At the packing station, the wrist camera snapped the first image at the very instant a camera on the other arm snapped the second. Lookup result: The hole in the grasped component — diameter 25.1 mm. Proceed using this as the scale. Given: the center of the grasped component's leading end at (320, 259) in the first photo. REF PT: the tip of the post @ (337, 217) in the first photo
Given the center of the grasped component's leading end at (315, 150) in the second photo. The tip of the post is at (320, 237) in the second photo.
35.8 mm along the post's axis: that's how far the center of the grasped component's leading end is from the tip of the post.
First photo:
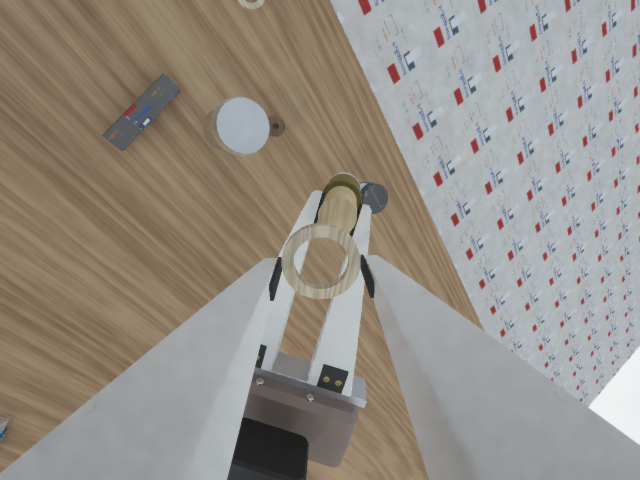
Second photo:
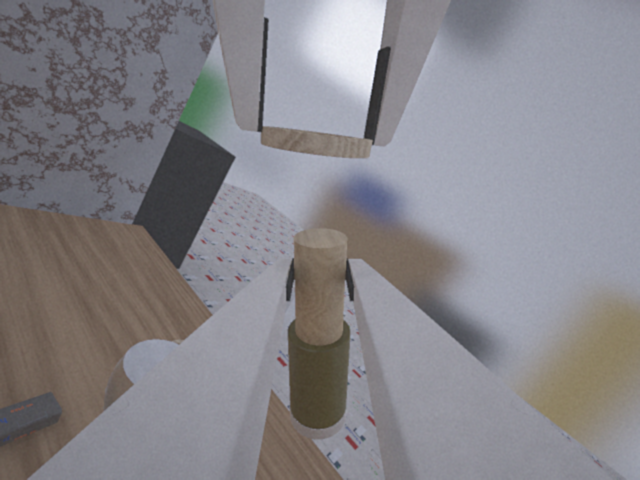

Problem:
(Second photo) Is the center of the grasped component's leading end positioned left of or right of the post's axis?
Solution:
left
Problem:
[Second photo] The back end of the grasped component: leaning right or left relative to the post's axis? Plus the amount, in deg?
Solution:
right, 6.3°
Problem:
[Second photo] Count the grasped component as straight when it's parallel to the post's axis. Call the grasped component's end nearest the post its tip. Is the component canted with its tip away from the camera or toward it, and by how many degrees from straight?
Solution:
Tip toward the camera, 1.7°
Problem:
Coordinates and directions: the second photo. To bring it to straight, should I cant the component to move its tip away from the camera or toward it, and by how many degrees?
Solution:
Tip away from the camera, 1.7°
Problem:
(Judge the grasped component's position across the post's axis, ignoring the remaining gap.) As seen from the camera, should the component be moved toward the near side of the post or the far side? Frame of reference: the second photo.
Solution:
far
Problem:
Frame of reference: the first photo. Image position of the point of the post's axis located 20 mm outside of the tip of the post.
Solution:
(335, 226)
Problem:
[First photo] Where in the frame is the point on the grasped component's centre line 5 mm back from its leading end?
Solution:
(321, 263)
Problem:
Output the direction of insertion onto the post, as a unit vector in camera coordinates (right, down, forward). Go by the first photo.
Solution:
[0.11, -0.31, 0.95]
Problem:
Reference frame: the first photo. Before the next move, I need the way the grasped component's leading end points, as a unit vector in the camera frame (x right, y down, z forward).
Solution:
[-0.01, -0.31, 0.95]
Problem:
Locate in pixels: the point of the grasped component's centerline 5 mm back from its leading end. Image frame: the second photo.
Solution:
(317, 134)
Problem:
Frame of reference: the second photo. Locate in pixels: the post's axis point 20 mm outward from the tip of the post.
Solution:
(321, 189)
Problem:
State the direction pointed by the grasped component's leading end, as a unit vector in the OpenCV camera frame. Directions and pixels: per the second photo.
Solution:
[-0.12, 0.93, 0.35]
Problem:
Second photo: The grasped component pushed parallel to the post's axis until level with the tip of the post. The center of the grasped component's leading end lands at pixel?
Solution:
(314, 250)
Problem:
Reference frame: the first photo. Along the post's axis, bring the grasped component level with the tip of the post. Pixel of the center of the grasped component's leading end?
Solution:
(327, 236)
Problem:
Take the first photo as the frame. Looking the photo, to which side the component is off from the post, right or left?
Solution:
Left
